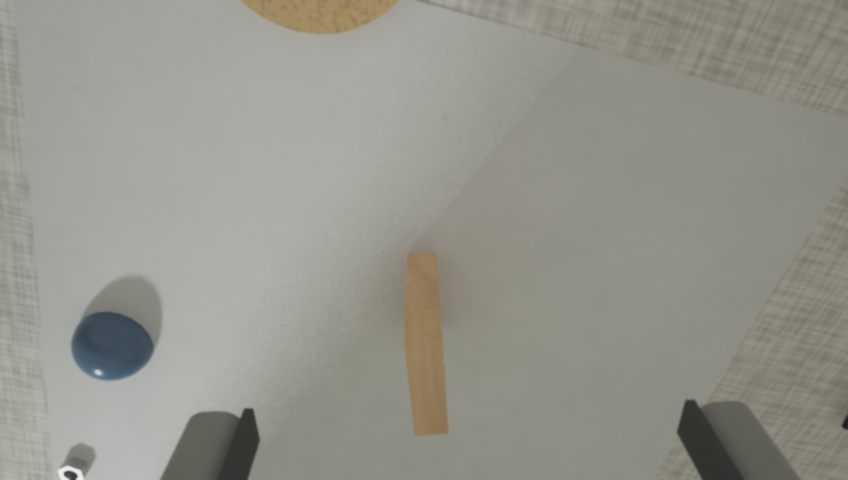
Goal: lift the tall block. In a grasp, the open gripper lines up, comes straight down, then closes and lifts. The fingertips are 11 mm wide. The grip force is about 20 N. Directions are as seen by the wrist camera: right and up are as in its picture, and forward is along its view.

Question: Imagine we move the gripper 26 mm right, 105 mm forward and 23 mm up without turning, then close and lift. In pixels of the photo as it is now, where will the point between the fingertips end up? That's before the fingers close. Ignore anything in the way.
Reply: (511, 284)

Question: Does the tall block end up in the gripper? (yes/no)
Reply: no
